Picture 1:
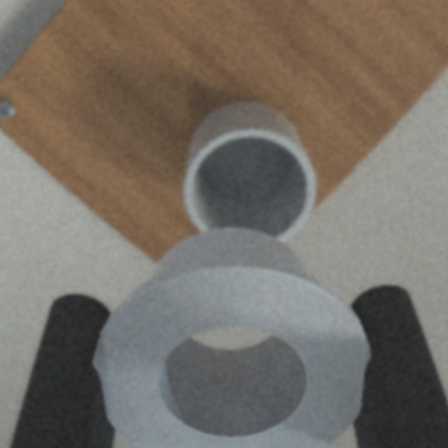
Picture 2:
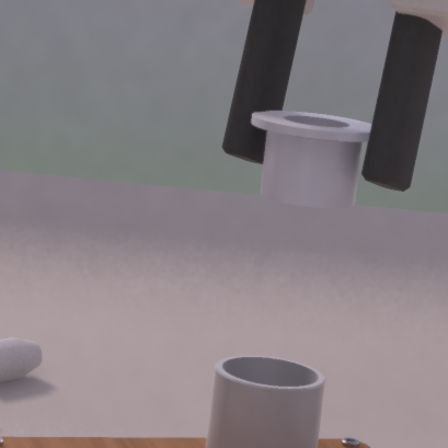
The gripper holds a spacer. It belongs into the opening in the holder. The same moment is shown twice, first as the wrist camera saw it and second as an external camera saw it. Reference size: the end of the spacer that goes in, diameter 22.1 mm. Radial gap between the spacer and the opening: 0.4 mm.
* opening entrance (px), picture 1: (250,192)
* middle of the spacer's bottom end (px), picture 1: (230,302)
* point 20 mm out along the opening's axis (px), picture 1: (255,234)
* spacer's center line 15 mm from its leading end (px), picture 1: (232,369)
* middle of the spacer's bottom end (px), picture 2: (307,198)
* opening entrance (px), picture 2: (270,371)
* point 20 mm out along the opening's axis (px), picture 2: (279,288)
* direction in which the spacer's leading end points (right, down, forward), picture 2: [-0.11, 0.99, 0.09]
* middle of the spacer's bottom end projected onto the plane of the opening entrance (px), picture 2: (286,376)
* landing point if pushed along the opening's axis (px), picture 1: (227,191)

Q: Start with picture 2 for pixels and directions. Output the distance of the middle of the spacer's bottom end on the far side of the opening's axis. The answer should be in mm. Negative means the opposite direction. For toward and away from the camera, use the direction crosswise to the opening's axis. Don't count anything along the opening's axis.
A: -2.1
